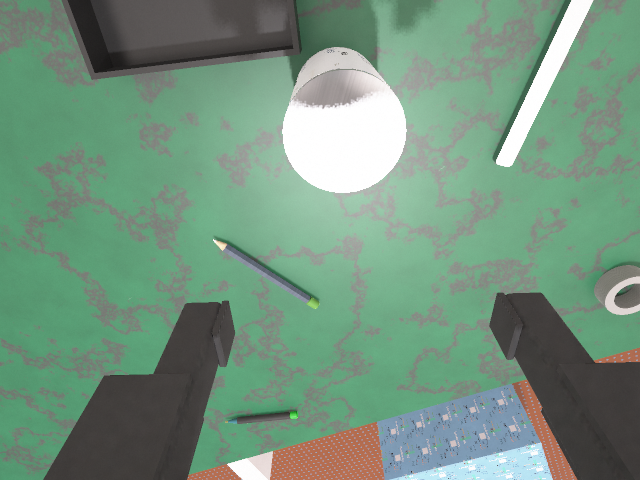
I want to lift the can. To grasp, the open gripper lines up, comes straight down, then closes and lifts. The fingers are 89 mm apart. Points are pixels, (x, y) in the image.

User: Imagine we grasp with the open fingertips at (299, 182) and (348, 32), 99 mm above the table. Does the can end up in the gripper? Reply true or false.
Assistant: true
